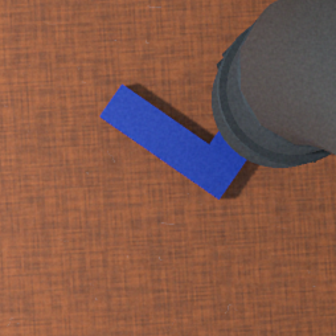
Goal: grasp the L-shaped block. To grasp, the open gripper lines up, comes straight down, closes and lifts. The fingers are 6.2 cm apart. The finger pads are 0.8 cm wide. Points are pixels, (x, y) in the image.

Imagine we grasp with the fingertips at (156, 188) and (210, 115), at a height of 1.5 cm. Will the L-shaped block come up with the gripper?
No
